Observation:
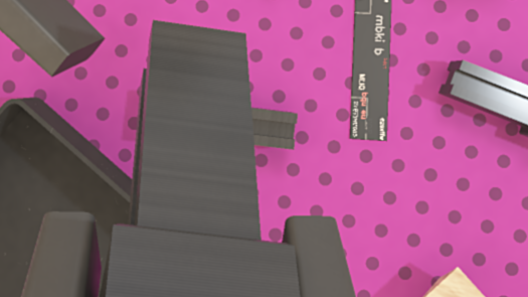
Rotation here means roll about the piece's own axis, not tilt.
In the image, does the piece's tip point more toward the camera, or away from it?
Away
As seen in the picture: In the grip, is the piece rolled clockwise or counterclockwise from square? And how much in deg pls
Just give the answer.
10° clockwise
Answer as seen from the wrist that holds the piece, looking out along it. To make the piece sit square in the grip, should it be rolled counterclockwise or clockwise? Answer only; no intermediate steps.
Counterclockwise
